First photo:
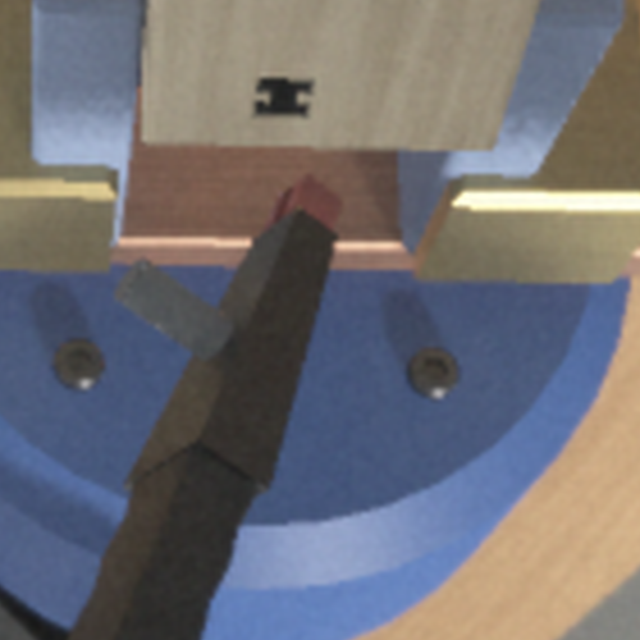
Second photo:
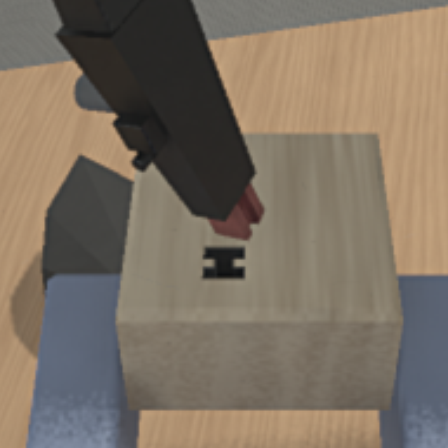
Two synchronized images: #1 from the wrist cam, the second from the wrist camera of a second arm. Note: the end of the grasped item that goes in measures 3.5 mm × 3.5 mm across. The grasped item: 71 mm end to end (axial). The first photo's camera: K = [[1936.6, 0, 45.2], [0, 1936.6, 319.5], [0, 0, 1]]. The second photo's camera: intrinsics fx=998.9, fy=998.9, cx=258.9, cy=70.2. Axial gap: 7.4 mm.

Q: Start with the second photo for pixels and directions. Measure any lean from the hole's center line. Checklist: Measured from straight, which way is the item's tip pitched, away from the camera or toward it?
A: The tip is pitched 2° toward the camera.
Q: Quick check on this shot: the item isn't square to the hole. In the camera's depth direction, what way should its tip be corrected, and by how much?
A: Away from the camera, 2°
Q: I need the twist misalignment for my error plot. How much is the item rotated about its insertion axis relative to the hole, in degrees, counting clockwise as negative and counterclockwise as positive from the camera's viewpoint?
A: -29°
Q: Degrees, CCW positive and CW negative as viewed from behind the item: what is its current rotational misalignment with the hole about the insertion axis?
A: -29°
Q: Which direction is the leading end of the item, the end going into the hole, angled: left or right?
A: right
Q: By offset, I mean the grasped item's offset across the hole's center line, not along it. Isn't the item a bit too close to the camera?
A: Yes
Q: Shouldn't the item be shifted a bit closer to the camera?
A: No
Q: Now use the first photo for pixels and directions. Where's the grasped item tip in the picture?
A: (313, 192)
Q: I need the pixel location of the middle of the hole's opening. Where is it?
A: (283, 98)
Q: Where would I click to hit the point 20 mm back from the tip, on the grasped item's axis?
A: (227, 404)
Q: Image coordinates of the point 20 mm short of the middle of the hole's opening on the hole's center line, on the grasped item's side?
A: (299, 318)
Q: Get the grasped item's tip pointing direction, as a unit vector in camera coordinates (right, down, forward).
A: [0.36, -0.74, 0.57]
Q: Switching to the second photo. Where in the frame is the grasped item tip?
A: (243, 227)
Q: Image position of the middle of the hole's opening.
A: (224, 262)
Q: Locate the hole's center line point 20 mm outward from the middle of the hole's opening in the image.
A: (218, 110)
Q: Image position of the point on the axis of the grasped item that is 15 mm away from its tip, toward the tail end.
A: (178, 110)
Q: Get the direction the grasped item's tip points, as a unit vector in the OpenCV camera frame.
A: [0.35, 0.74, 0.58]
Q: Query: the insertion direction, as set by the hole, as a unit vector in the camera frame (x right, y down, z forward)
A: [0.00, 0.77, 0.64]
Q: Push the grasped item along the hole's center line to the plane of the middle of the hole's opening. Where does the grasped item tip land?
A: (244, 278)
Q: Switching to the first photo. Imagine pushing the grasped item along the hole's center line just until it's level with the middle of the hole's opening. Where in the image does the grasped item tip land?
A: (306, 116)
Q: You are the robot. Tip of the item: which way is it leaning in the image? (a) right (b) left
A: a
